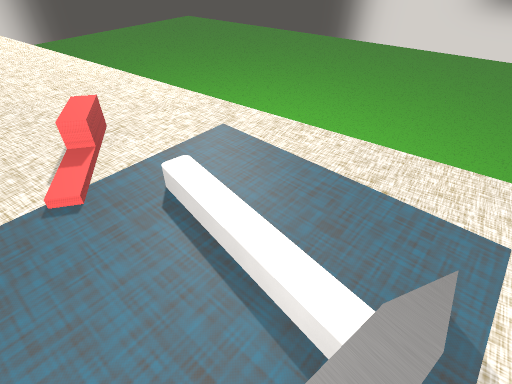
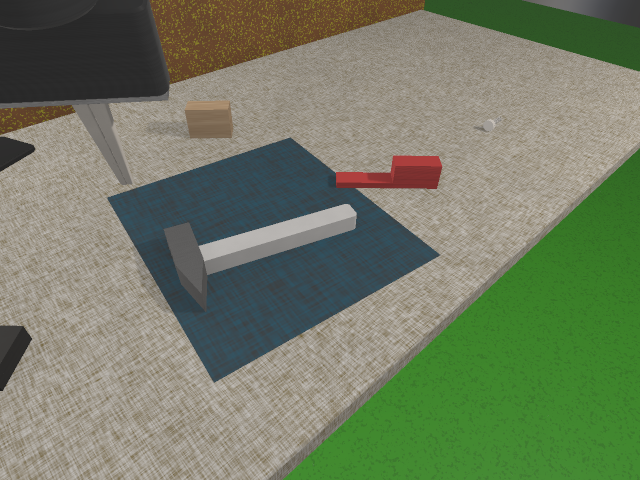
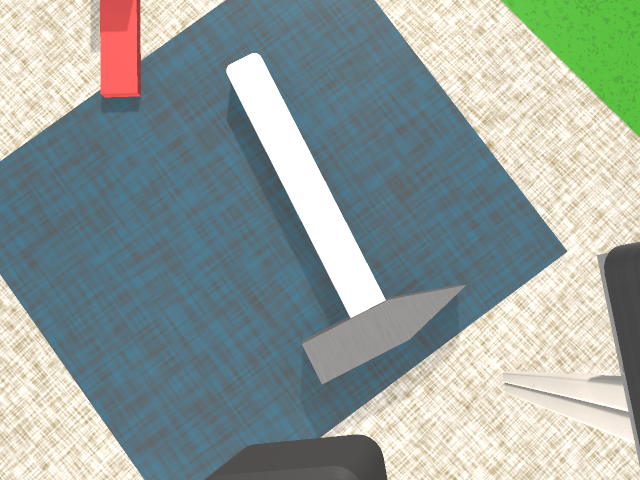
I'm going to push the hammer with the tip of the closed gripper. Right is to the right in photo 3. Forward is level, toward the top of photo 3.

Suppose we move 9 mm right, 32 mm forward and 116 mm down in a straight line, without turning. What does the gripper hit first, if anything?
Nothing
